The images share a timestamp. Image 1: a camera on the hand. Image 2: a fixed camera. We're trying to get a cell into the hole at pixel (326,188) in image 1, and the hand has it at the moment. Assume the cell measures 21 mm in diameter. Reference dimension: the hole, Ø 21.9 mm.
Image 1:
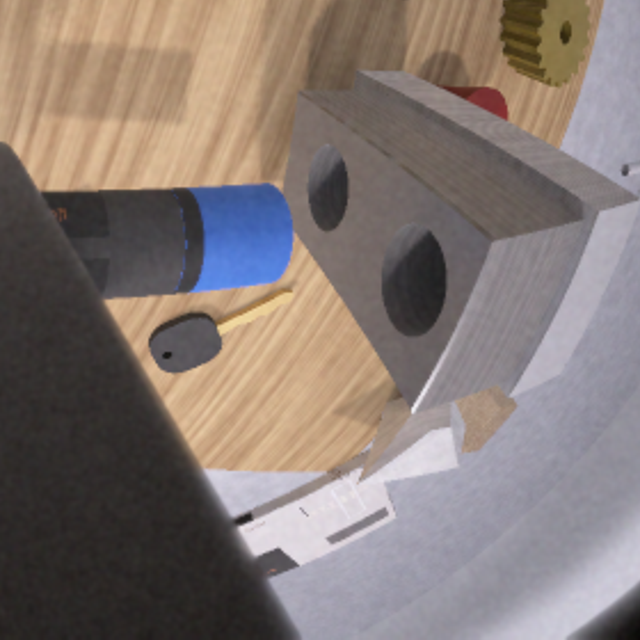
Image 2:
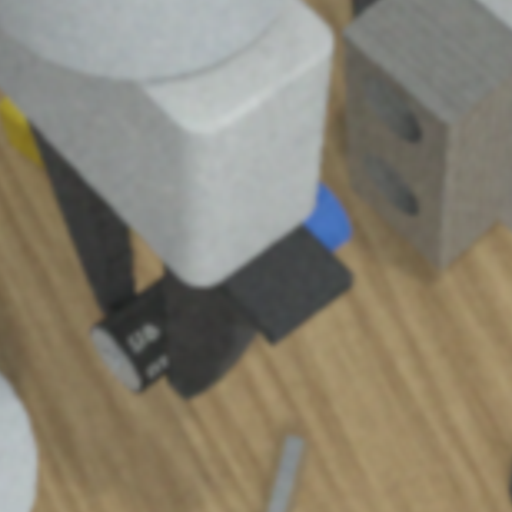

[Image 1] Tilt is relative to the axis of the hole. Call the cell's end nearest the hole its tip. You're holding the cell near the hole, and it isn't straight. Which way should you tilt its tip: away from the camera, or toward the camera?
toward

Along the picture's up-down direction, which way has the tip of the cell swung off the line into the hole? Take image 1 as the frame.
Upward

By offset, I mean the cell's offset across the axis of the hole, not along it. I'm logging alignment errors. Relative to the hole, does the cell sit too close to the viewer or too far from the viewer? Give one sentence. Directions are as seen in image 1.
It sits too close to the viewer.

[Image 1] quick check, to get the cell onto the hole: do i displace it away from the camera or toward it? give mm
away from the camera, 16.8 mm

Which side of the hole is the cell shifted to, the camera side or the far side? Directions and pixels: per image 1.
The camera side, 16.8 mm.

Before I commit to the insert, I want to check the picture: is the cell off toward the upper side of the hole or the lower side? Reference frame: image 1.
It's off toward the lower side in the picture.

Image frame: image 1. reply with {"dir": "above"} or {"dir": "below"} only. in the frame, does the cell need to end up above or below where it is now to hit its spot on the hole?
{"dir": "above"}
